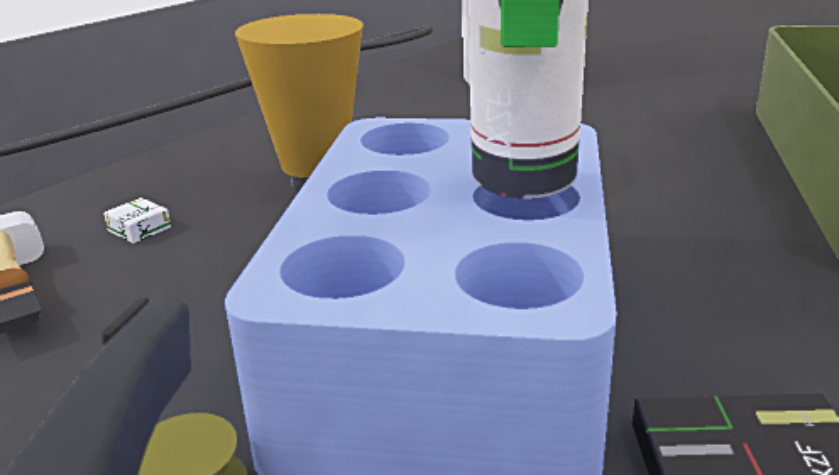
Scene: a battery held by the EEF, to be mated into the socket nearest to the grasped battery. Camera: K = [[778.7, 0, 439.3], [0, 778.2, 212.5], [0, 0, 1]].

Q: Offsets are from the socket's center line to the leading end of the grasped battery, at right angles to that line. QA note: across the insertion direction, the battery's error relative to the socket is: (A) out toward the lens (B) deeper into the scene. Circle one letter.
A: B

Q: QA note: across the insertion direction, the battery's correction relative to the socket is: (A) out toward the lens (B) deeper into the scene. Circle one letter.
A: A

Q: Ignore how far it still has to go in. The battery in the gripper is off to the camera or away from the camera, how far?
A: Away from the camera, 3.2 mm.

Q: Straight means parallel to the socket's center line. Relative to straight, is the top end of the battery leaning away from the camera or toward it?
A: It leans 5 degrees toward the camera.
